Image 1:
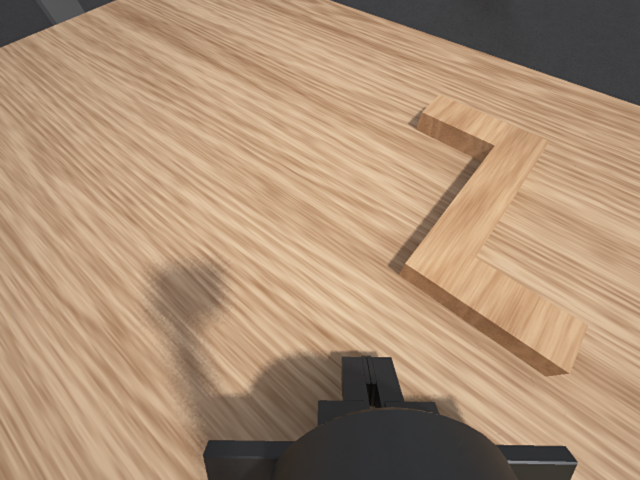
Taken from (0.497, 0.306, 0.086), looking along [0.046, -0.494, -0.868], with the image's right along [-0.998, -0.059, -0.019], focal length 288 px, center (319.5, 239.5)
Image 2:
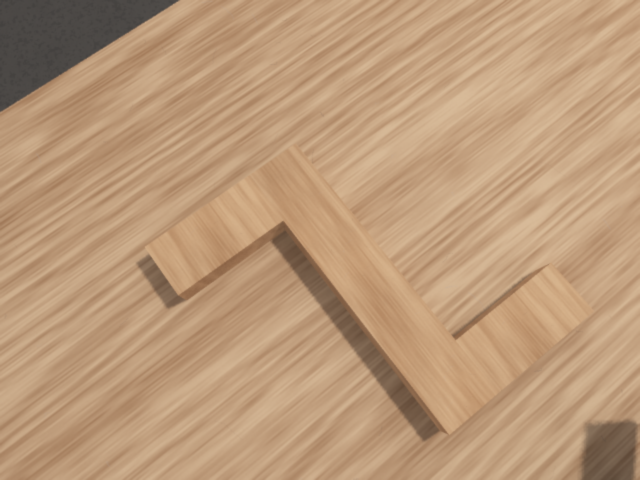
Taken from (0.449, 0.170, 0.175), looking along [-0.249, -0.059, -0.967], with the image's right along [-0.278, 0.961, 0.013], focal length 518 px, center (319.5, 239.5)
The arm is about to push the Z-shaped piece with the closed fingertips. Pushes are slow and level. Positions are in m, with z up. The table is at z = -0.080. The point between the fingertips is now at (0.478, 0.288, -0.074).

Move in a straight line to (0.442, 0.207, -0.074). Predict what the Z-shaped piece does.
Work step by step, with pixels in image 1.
The push goes from (365, 366) to (419, 234).
In image 1, it goes mostly up.
The center of mass is at (480, 202).
The push's line passes left of the center of mass.
Pushing up, left of the center of mass, turns it clockwise.
Answer: It slides, and turns clockwise by about 5° (seen from above).
